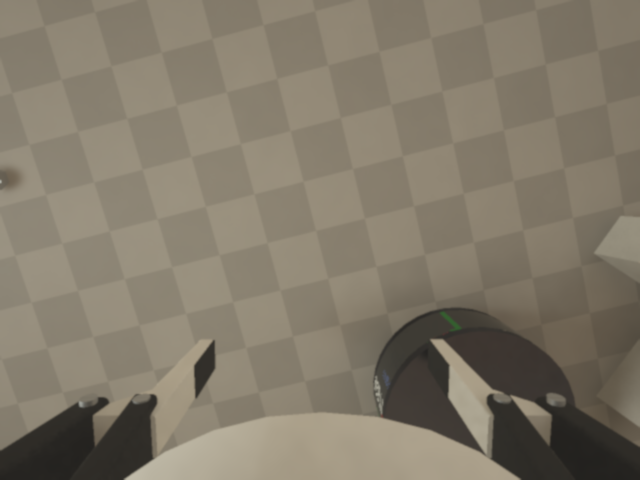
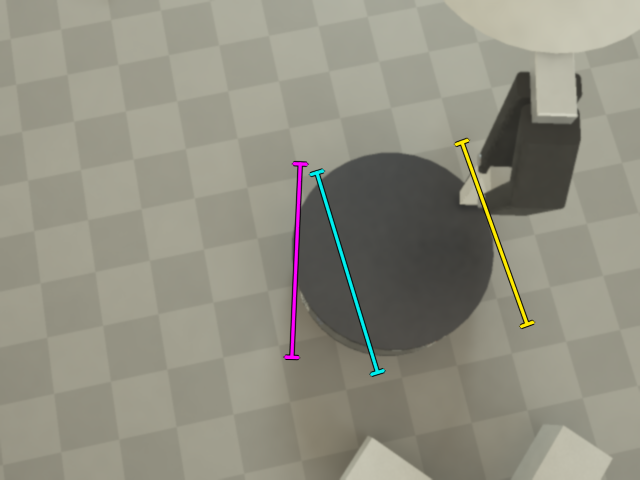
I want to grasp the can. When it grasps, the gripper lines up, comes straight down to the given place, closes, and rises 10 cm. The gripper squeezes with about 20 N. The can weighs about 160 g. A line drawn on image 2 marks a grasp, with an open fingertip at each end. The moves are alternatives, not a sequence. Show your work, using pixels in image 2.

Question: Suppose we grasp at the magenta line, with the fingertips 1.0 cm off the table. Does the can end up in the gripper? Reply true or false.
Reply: Open fingertips: [291, 357] and [300, 163]
Way in: clear.
The fingers overlap it by 2.5 cm from their tips.
They meet a corner or a slope.
That's too steep for friction to hold.
Answer: false

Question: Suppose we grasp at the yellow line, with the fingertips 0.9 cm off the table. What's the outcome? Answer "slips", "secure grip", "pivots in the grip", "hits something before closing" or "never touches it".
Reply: Open fingertips: [461, 142] and [527, 324]
Way in: clear.
Between the pads: nothing. They close 0.2 cm to the side of it.
Answer: never touches it
